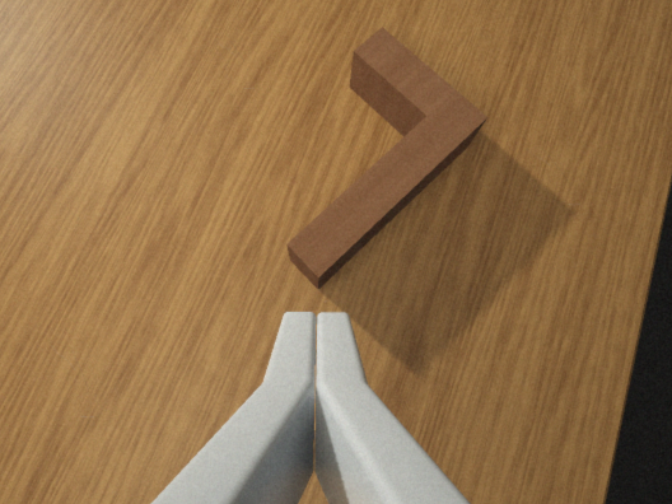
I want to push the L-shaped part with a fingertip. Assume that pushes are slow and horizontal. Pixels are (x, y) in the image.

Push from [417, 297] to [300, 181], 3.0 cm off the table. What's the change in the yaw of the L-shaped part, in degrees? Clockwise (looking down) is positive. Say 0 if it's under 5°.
34
